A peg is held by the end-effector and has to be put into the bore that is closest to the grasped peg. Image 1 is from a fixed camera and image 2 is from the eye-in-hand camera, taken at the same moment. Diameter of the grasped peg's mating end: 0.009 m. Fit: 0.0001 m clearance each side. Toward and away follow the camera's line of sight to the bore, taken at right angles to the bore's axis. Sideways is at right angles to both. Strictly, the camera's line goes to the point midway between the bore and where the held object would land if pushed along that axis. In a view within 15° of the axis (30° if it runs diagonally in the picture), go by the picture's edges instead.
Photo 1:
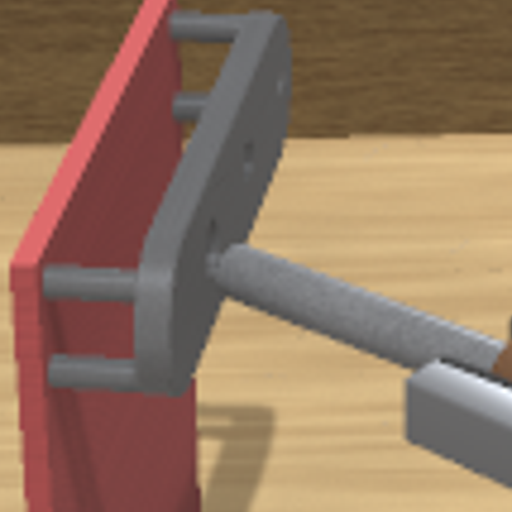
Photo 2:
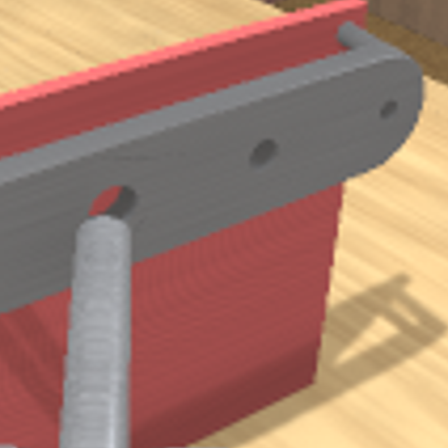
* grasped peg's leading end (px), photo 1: (228, 268)
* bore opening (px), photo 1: (212, 247)
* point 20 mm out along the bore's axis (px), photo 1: (338, 254)
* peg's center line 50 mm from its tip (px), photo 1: (478, 364)
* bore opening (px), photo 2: (113, 209)
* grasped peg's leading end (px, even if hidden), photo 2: (104, 233)
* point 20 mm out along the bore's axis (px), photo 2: (179, 275)
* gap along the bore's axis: 3.2 mm
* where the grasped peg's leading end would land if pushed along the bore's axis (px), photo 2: (94, 223)
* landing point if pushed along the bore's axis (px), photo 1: (208, 267)
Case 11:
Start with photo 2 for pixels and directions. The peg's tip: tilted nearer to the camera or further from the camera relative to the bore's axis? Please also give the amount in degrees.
further, 19°
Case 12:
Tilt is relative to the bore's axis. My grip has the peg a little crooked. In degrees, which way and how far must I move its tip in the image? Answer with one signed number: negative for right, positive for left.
26°
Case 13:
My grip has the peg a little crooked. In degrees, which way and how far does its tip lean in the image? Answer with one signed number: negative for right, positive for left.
-26°
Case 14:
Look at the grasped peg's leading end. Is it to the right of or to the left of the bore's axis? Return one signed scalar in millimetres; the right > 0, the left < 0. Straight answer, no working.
-3.9
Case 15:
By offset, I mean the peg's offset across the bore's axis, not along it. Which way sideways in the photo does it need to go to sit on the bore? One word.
right
